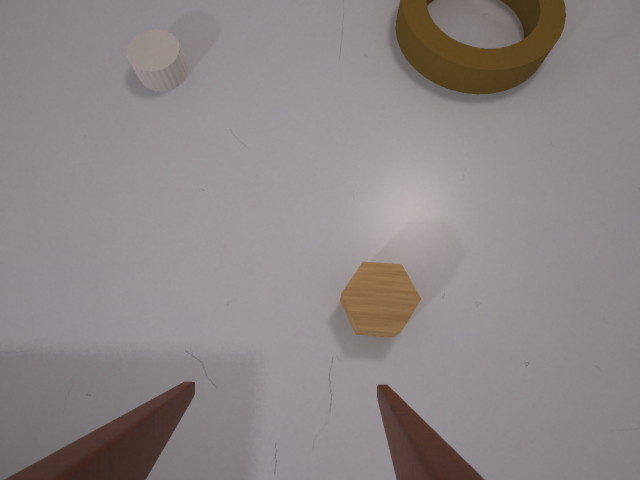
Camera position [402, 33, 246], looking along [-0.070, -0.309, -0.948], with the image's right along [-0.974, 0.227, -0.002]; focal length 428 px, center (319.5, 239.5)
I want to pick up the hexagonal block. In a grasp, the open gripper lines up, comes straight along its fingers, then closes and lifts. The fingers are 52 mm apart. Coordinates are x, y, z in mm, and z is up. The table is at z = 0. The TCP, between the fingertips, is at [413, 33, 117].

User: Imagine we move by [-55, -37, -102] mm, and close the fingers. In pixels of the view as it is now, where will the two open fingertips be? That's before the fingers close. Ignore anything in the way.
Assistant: [336, 292] and [431, 293]

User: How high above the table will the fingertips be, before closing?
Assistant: 15 mm

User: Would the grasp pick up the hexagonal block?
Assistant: Yes
